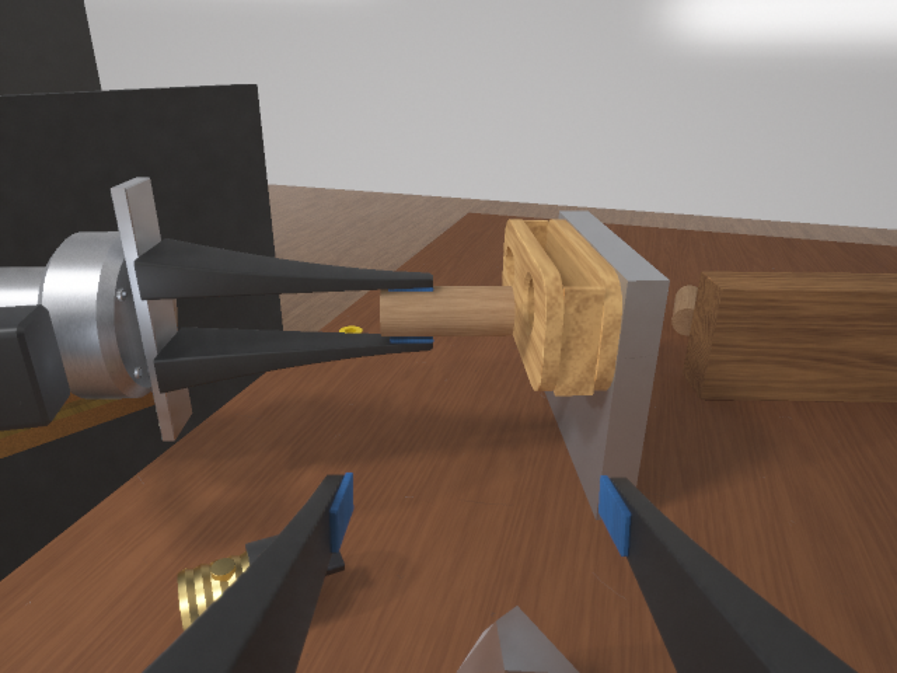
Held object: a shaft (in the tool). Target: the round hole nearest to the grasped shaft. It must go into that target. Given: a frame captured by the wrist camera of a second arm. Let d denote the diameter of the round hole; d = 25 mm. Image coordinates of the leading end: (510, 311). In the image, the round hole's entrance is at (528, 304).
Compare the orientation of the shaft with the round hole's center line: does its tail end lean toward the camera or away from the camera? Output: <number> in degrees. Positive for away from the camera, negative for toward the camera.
0

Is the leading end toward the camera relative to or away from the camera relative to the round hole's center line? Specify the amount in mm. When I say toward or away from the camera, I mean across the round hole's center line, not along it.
Hard to tell from this view: somewhere between 8 mm toward and 7 mm away. I'd look again from closer, or from another side.
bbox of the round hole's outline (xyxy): [523, 276, 533, 331]
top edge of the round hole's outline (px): (528, 276)
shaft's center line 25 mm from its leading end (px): (454, 311)
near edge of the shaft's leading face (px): (514, 311)
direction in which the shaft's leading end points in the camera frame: [1.00, 0.00, 0.06]
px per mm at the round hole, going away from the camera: 0.4

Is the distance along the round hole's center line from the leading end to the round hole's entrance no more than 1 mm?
no
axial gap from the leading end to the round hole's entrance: 9 mm
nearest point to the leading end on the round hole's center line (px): (509, 304)
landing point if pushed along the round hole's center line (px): (530, 310)
